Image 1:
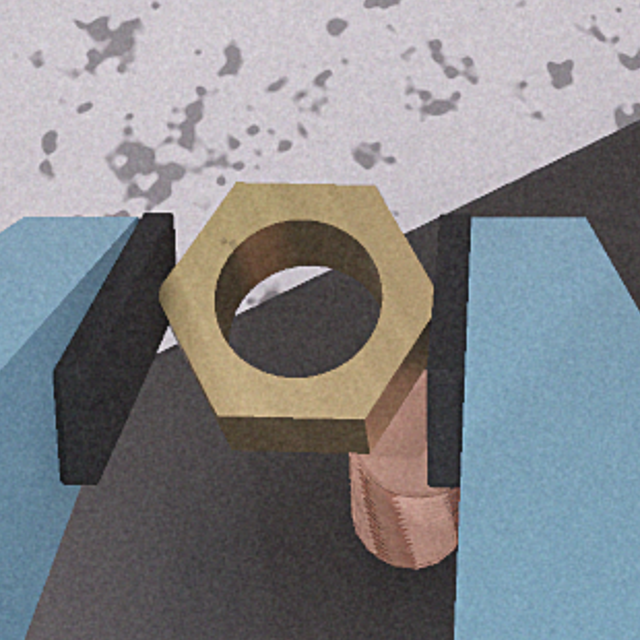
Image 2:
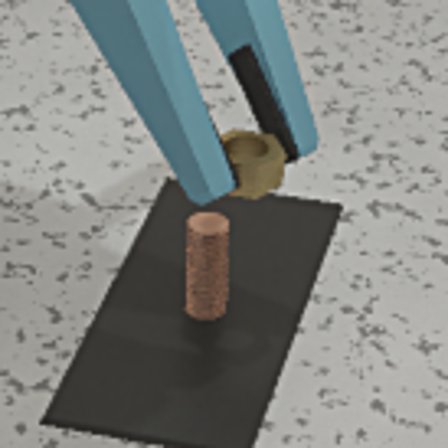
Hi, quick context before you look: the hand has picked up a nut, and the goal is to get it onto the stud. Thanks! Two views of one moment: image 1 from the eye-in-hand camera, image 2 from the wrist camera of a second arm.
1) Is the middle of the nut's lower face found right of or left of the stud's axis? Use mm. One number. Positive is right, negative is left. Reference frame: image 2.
6.3
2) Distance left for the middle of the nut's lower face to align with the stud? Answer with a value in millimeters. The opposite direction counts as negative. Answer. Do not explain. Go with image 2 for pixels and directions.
6.3
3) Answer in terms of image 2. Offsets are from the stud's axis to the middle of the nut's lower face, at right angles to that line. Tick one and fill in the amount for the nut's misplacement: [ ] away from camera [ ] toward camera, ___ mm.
Away from camera, 2.8 mm
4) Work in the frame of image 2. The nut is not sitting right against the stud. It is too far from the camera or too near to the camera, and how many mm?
Too far from the camera, by 2.8 mm.
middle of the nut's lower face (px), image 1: [308, 340]
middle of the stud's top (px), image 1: [417, 431]
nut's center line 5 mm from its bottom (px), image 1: [301, 309]
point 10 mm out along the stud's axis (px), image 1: [422, 379]
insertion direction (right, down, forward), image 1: [-0.04, 0.40, 0.92]
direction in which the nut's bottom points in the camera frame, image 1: [0.01, 0.40, 0.92]
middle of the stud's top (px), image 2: [208, 222]
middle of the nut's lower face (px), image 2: [243, 180]
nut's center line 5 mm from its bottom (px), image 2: [245, 156]
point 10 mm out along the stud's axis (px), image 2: [209, 175]
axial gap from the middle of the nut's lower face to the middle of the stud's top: 7.5 mm
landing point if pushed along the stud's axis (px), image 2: [242, 215]
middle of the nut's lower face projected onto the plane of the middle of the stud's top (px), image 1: [311, 381]
